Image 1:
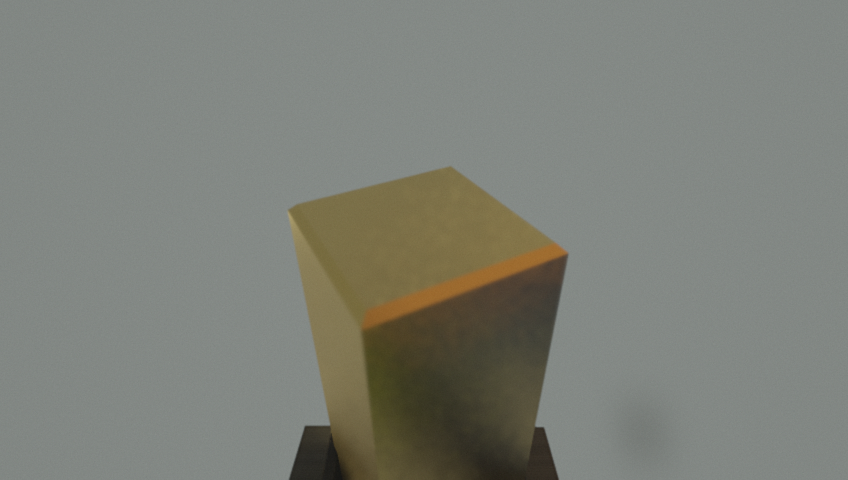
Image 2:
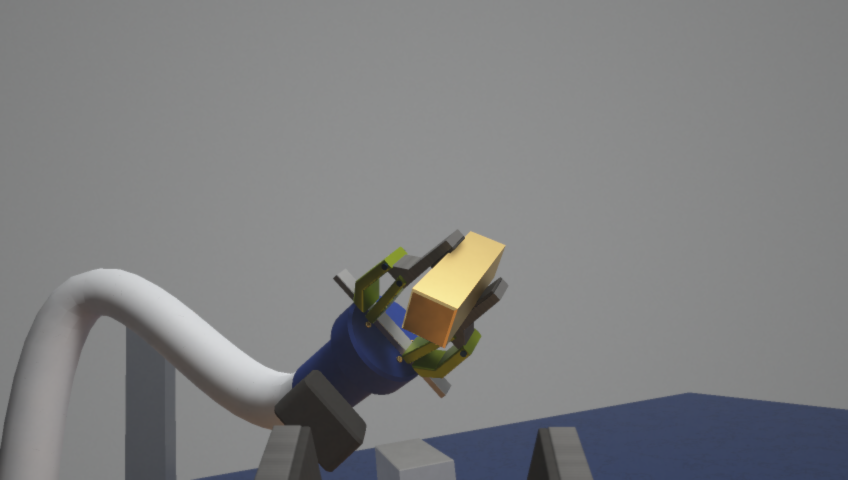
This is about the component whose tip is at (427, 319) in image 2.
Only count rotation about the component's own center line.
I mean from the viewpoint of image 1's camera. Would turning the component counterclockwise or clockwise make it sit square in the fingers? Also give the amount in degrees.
28.7° clockwise

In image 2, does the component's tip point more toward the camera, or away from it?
Toward

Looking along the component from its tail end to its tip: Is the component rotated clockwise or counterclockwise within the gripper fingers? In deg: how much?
28.7° clockwise
